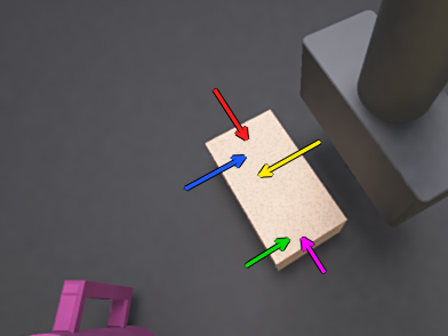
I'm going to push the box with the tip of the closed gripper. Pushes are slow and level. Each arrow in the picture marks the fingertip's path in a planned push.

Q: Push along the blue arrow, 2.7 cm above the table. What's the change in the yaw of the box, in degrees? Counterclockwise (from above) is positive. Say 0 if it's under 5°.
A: -22

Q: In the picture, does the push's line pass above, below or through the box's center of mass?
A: Above it

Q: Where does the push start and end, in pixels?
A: From [186, 188] to [243, 157]
